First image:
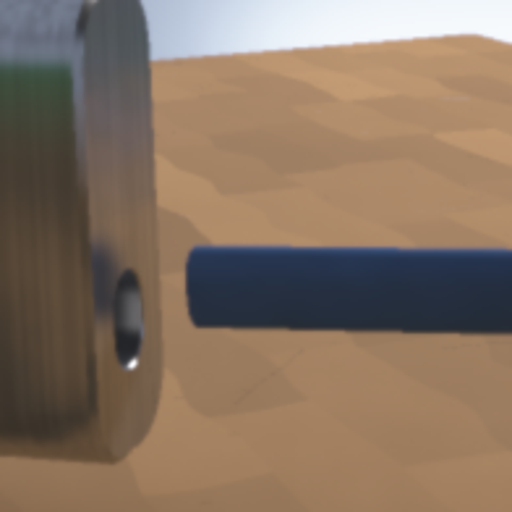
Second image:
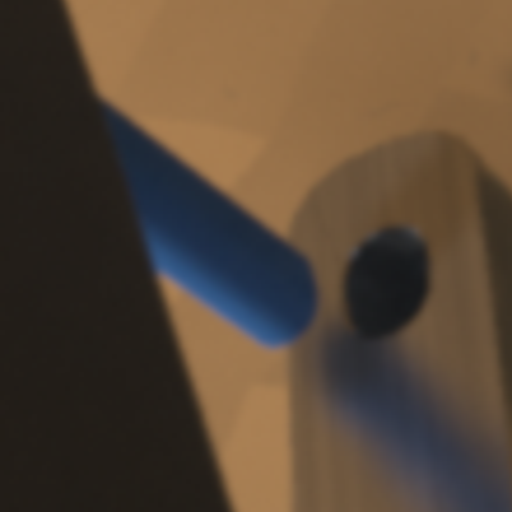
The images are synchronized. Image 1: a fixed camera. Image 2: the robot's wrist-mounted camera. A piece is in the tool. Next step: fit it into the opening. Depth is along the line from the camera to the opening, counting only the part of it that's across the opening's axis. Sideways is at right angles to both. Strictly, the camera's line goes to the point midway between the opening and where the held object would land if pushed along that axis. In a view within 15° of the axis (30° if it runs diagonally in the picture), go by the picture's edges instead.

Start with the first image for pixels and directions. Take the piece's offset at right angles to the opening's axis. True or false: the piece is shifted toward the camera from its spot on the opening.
False
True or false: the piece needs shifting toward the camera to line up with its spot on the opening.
True
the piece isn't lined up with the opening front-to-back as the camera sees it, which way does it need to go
forward, toward the camera
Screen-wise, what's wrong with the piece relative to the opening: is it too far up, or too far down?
It's too far up on the screen.
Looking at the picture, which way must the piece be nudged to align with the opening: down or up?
Down
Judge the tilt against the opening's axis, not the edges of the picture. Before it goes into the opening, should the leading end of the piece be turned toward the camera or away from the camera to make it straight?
away
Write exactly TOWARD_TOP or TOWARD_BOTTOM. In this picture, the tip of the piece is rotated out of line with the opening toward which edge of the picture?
TOWARD_BOTTOM
